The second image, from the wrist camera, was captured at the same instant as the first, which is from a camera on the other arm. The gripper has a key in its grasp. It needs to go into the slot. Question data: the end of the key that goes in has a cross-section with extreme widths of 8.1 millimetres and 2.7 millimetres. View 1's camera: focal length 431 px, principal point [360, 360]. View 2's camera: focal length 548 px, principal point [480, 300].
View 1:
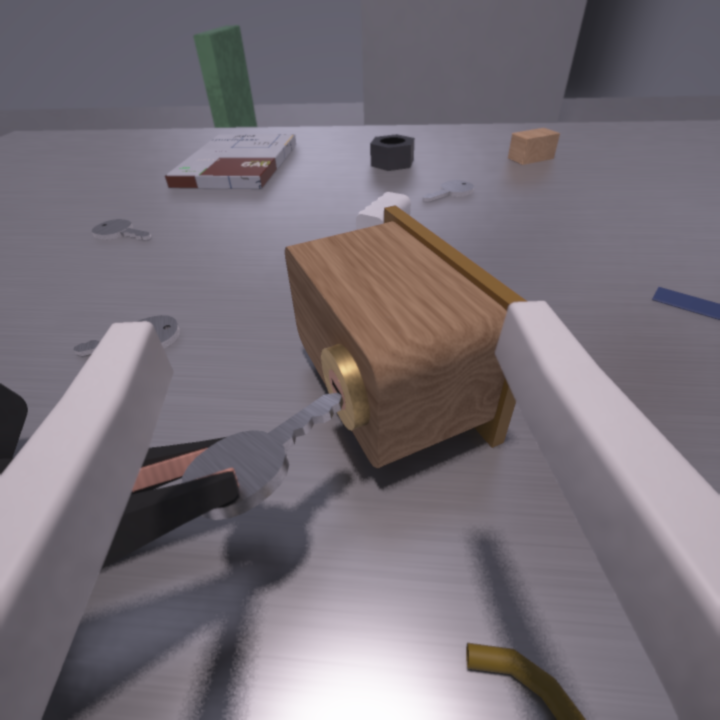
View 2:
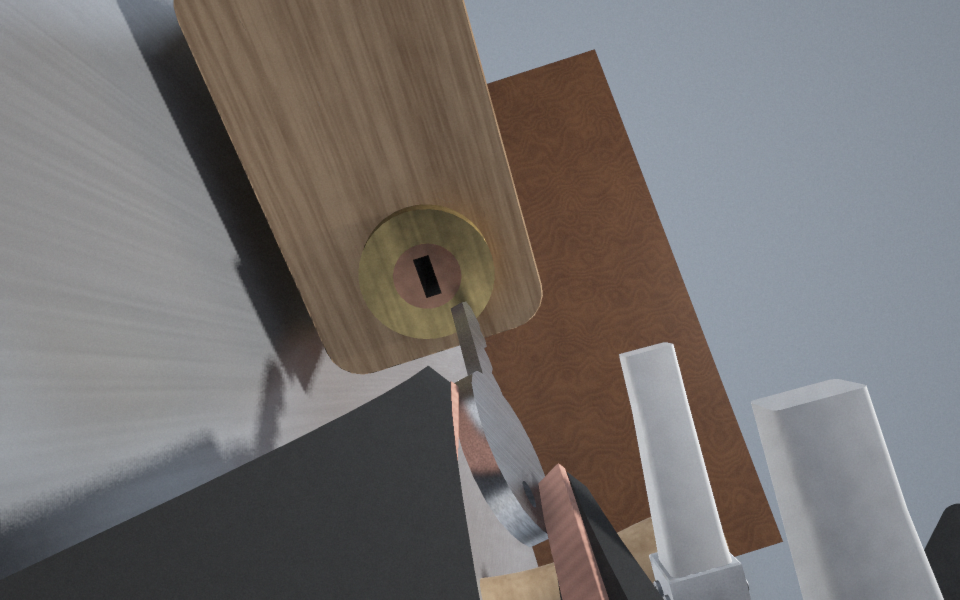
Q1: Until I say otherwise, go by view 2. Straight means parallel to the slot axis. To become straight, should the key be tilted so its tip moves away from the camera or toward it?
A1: It should be tilted so its tip moves away from the camera.
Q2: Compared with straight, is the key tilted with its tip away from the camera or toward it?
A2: It's tilted with its tip toward the camera.
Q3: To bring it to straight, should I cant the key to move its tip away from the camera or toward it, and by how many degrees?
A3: Tip away from the camera, 19°
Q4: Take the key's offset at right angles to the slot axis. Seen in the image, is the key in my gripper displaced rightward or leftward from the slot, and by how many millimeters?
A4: Rightward, 7 mm
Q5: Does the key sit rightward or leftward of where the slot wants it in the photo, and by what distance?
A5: Rightward, 7 mm
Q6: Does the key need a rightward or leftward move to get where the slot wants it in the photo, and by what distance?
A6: Leftward, 7 mm
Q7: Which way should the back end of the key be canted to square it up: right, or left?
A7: It should be canted left.
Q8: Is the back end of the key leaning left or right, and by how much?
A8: Right, 4°
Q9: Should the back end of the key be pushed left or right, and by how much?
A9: Left, 4°
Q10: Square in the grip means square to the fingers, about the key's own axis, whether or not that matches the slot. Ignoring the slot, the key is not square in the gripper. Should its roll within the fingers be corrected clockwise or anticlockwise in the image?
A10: Anticlockwise
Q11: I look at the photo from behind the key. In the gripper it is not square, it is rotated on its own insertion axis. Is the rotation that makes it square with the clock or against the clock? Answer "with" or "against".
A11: against
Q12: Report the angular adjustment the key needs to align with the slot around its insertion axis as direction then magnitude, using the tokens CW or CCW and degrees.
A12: CW 14
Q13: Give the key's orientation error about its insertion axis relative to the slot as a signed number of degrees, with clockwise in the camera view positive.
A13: -14°
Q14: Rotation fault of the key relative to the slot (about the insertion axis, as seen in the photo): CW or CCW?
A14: CCW
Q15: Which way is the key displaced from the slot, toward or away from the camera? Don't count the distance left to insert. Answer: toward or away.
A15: away
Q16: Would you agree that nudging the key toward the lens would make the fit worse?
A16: No
